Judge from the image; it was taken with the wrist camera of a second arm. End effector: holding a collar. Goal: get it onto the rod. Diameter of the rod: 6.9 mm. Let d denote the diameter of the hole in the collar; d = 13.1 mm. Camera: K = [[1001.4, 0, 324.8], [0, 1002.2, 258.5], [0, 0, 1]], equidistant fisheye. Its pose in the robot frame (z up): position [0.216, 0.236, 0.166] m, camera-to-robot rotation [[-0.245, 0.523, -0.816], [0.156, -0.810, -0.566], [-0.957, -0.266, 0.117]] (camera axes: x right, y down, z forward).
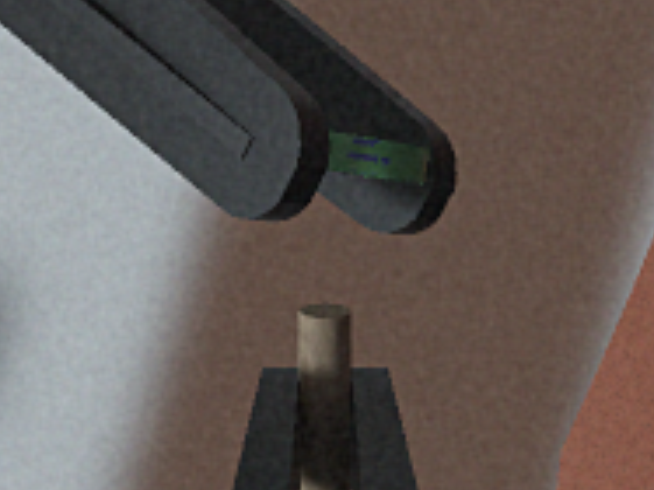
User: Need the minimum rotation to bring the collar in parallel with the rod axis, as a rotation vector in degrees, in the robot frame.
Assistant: [6, 5, -10]

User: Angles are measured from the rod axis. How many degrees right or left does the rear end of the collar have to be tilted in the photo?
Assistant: 9° left.

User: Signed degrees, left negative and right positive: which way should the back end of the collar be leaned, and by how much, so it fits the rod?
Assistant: -9°

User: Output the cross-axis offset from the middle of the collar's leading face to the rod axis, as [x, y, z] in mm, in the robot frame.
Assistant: [0.0, -0.6, 2.4]

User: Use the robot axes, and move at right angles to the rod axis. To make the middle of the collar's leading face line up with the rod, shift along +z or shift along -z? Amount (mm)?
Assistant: +z, 2.4 mm

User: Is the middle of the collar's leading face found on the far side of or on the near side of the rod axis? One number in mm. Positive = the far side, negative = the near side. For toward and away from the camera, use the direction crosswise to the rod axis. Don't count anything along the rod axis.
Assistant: -0.6

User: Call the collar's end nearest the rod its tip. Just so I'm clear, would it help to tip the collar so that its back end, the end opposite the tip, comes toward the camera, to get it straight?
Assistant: Yes

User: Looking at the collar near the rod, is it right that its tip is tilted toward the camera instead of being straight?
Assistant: Yes

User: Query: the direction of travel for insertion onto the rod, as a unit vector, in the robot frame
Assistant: [0.31, -0.92, -0.23]

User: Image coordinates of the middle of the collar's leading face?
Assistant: (344, 172)

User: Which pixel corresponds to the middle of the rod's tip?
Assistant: (325, 310)

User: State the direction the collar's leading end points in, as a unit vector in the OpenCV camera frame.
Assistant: [-0.15, 0.98, 0.08]

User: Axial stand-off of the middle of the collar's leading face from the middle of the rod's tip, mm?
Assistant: 18.5 mm

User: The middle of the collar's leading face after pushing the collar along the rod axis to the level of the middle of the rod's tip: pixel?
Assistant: (343, 312)
